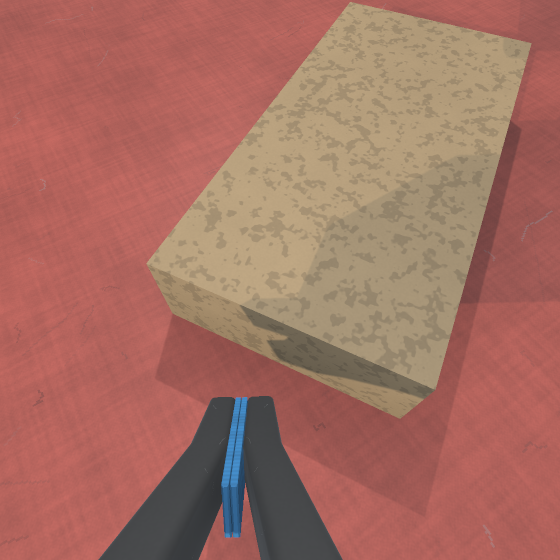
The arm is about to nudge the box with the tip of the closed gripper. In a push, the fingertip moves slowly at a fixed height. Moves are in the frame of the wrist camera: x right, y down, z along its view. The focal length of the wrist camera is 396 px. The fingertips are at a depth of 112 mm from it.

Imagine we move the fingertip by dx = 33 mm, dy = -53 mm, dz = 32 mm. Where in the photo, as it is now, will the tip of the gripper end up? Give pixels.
(342, 240)

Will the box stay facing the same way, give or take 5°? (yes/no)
yes
